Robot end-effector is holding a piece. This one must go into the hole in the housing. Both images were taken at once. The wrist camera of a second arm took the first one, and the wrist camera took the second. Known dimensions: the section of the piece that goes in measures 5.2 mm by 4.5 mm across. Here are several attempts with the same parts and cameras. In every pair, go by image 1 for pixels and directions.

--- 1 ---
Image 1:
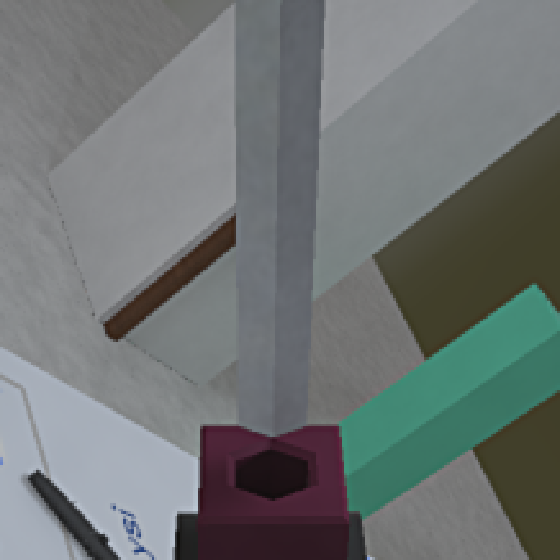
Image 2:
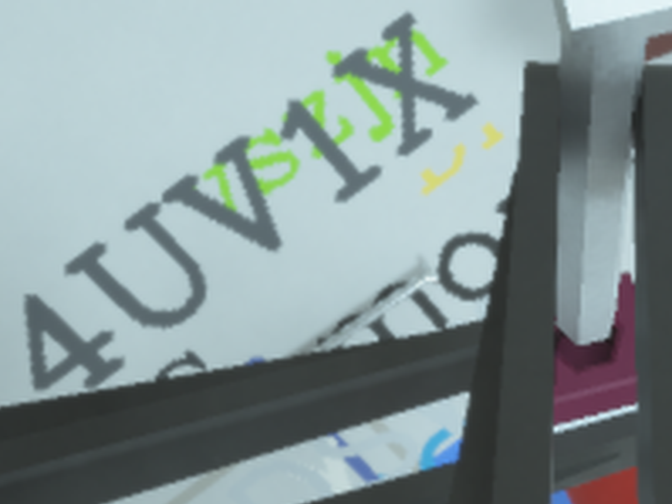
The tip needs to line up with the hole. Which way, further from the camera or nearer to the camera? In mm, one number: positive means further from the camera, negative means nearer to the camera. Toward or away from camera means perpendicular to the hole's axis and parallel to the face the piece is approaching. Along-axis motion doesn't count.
0.0
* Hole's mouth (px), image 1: (272, 468)

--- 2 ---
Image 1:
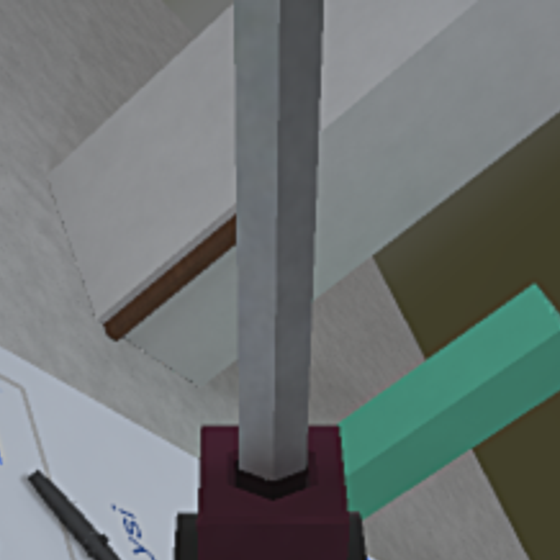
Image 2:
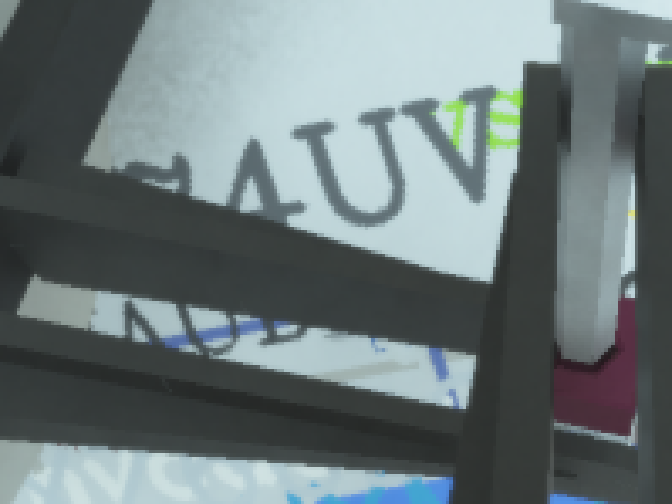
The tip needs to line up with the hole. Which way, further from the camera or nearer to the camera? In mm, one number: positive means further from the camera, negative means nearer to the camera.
0.0
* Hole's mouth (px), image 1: (272, 468)

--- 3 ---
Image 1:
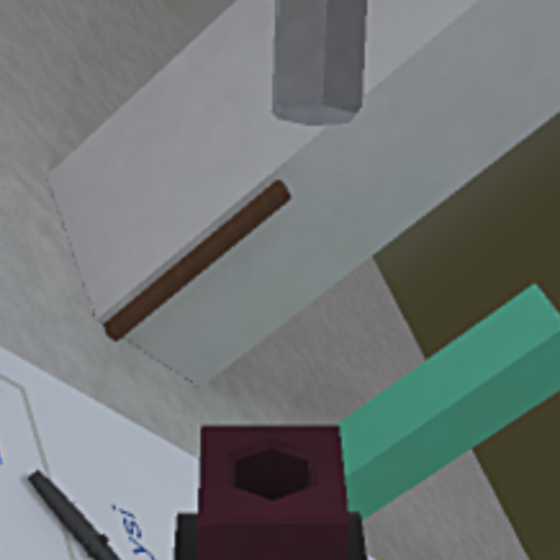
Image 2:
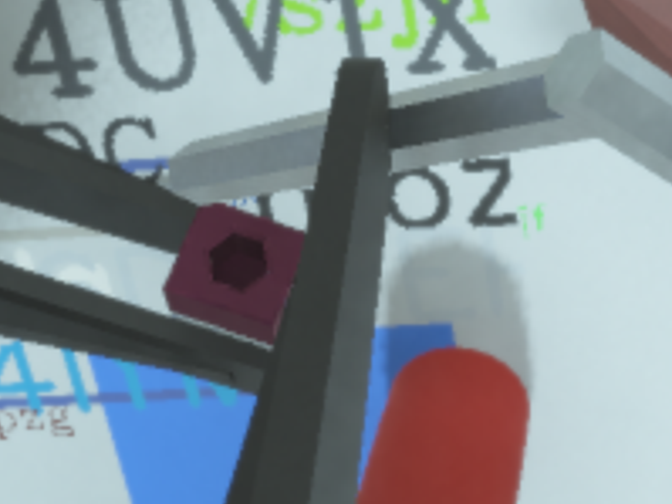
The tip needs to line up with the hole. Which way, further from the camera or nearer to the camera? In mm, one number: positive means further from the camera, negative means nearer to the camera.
+1.5
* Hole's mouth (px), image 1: (272, 468)

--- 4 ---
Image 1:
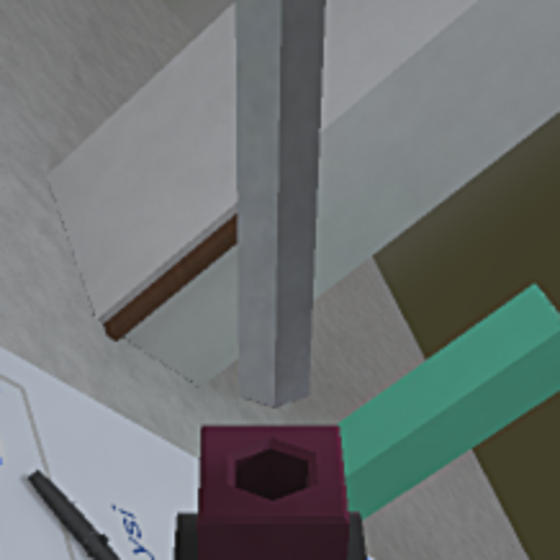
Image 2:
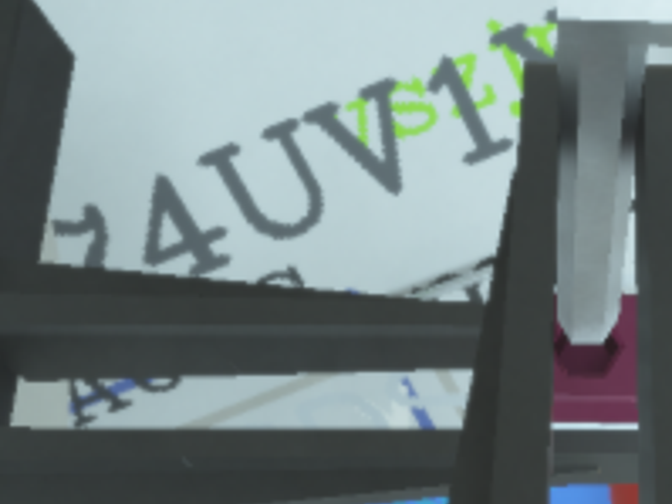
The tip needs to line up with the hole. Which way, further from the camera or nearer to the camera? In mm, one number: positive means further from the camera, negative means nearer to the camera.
0.0
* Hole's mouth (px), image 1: (272, 468)
